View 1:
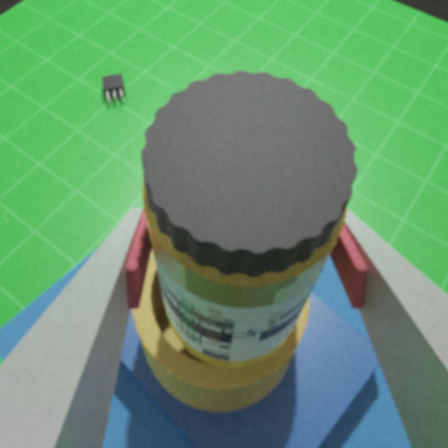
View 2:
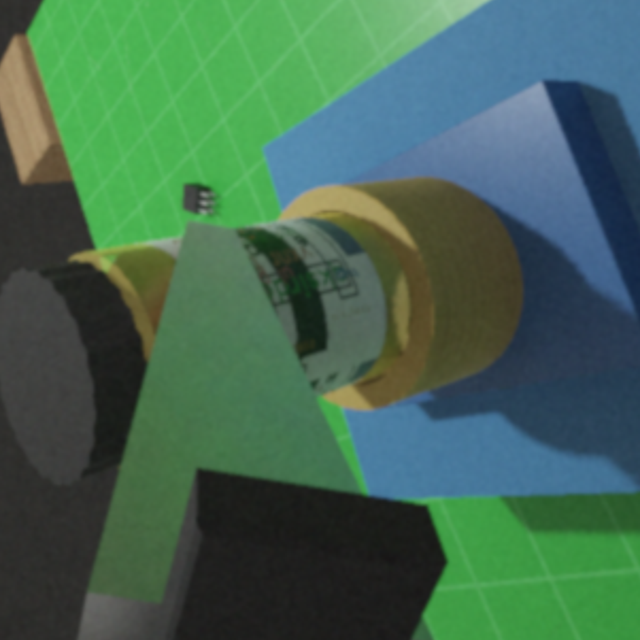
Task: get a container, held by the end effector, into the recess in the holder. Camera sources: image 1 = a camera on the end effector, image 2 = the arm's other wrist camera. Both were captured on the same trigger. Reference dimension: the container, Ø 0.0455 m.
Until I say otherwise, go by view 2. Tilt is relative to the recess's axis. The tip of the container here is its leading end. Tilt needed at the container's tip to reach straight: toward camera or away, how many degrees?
Toward, 2°
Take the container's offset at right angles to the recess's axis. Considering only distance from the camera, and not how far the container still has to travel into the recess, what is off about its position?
It is too close to the camera
